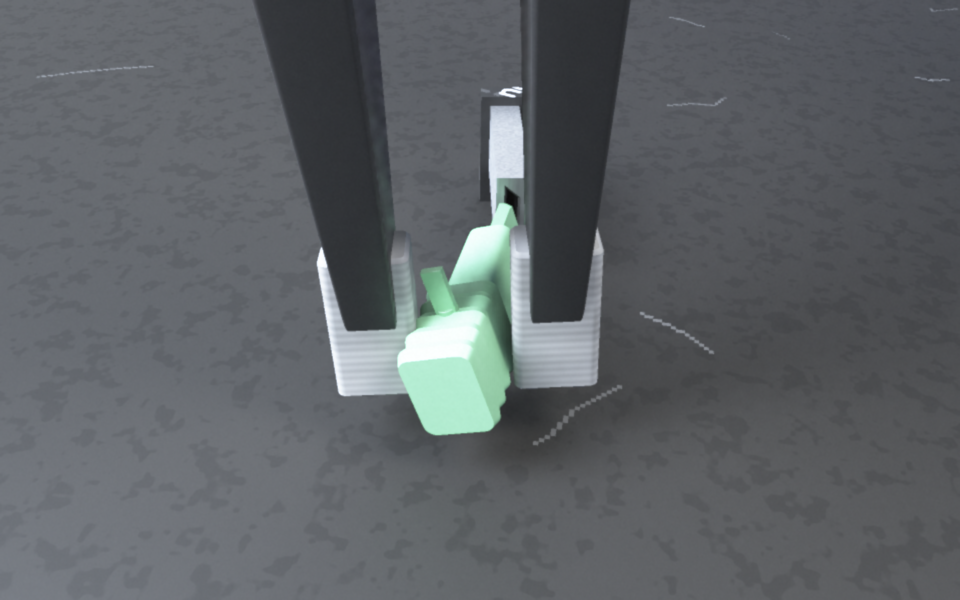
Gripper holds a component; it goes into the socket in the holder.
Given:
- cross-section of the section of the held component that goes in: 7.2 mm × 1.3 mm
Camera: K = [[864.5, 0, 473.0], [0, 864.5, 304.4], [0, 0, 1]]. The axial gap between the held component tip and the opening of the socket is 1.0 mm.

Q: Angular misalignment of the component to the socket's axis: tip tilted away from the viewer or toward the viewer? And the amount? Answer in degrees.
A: away, 2°

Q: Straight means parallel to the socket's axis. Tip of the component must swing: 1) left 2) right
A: 1

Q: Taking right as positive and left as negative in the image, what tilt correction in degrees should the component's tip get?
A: -14°

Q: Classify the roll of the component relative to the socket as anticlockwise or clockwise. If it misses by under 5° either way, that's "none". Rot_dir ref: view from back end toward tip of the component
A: anticlockwise

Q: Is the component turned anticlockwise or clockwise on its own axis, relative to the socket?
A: anticlockwise
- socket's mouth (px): (511, 212)
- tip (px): (512, 216)
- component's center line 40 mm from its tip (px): (452, 381)
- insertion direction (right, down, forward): [-0.02, -0.60, 0.80]
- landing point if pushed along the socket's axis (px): (511, 213)
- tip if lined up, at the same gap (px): (512, 216)
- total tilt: 14°
